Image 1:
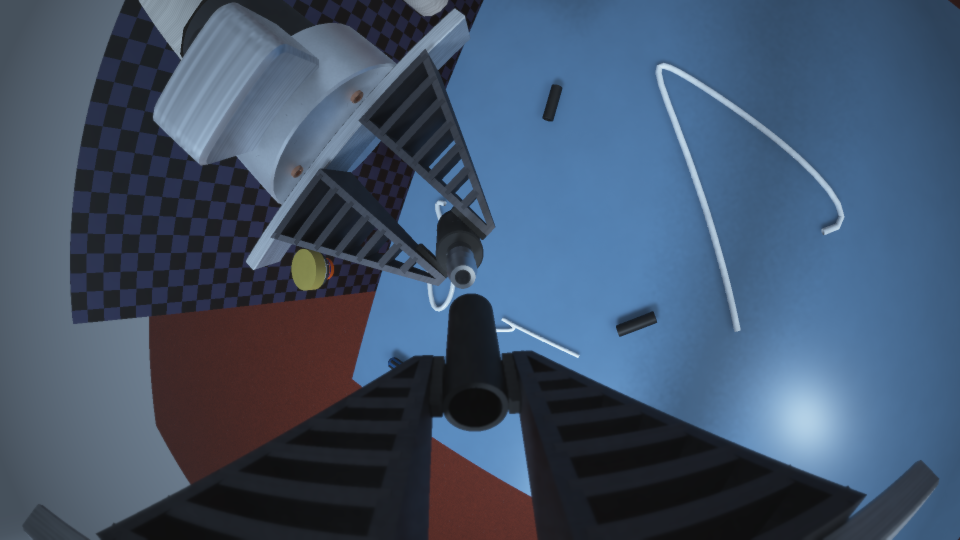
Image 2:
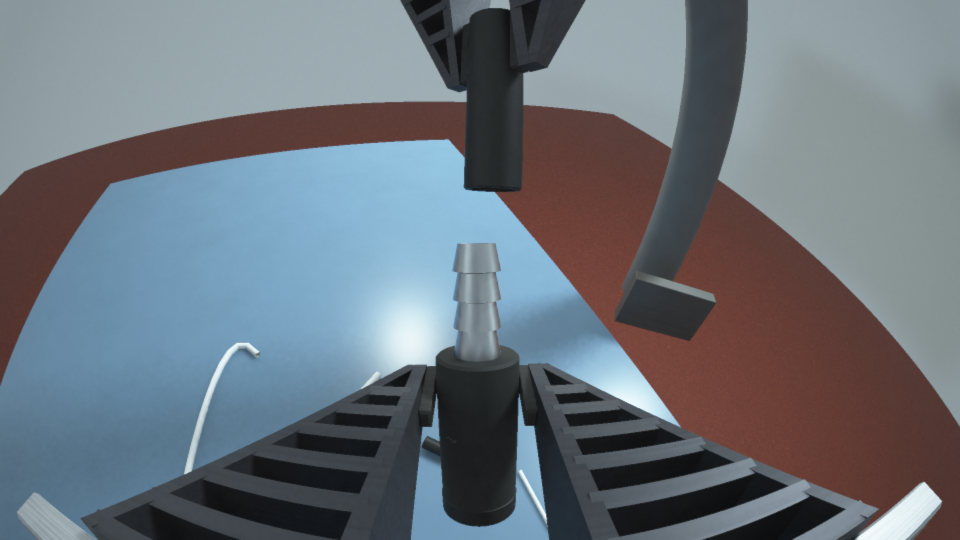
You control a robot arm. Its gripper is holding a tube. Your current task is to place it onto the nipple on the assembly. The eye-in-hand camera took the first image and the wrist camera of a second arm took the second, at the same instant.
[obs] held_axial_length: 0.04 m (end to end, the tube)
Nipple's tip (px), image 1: (462, 277)
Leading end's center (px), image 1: (470, 313)
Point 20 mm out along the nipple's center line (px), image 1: (466, 306)
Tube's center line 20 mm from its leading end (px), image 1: (472, 351)
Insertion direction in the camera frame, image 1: [-0.09, -0.33, 0.94]
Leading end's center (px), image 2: (492, 189)
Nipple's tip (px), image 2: (476, 243)
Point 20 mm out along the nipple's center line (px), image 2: (475, 142)
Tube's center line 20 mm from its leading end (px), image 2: (494, 99)
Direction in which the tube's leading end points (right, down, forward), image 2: [-0.03, 0.99, 0.12]
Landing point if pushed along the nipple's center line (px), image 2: (493, 242)
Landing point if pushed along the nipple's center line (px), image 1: (468, 296)
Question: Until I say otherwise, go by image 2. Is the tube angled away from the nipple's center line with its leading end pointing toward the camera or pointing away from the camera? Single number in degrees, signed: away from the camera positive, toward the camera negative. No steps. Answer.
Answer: 2
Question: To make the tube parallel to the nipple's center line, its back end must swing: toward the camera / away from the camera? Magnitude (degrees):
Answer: 2° away
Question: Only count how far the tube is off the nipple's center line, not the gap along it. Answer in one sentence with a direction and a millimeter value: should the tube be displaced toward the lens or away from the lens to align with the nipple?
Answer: It should be displaced 5.7 mm toward the lens.
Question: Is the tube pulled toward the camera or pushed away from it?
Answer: pushed
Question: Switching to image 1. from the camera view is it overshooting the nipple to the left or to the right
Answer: to the right
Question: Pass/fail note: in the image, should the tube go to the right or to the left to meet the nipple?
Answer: To the left
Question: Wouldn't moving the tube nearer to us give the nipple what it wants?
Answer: Yes
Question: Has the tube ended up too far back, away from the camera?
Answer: Yes
